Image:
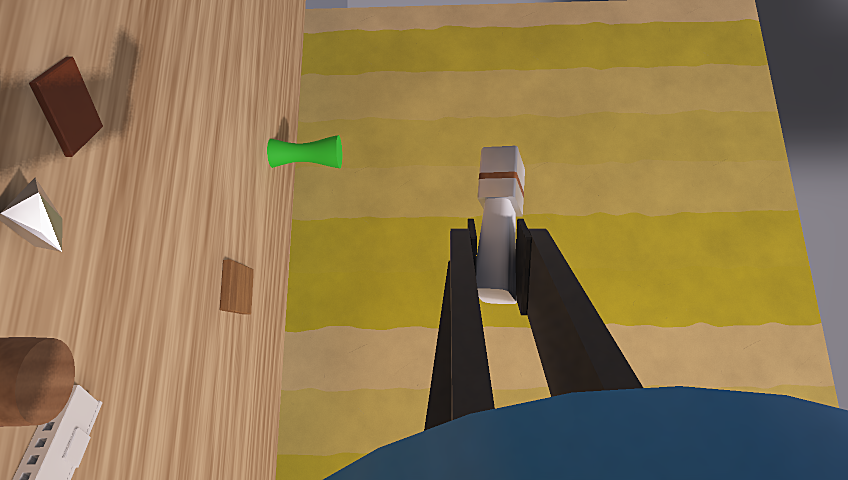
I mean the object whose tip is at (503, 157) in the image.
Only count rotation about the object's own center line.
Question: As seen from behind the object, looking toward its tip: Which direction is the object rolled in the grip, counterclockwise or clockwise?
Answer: Counterclockwise

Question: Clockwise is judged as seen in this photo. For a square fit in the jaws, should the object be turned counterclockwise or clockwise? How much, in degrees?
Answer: Clockwise, 16°

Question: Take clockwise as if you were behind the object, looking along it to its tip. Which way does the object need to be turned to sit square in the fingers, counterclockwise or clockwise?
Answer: Clockwise

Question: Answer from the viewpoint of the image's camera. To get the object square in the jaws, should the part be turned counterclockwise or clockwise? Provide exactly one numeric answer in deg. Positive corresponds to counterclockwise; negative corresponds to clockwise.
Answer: -16
